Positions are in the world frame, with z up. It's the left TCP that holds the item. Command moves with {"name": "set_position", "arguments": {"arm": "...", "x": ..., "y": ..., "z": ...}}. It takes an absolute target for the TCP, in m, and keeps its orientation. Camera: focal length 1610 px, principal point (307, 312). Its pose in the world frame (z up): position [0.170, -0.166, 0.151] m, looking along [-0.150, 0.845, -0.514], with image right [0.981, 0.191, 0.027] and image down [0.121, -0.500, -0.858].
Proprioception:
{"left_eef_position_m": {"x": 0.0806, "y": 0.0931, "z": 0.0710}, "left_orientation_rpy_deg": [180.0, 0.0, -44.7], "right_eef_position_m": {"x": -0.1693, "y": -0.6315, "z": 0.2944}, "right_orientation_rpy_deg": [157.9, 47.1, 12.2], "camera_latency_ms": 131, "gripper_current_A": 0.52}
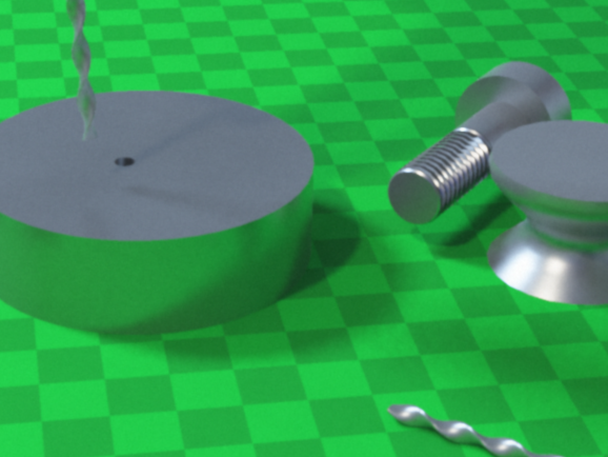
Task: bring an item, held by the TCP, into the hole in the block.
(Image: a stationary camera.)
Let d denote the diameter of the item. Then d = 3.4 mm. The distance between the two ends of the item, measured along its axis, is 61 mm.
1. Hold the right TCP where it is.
{"name": "set_position", "arguments": {"arm": "right", "x": -0.1693, "y": -0.6315, "z": 0.2944}}
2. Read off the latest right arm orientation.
[157.9, 47.1, 12.2]
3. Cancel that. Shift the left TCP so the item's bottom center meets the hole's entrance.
{"name": "set_position", "arguments": {"arm": "left", "x": 0.0842, "y": 0.1017, "z": 0.0627}}
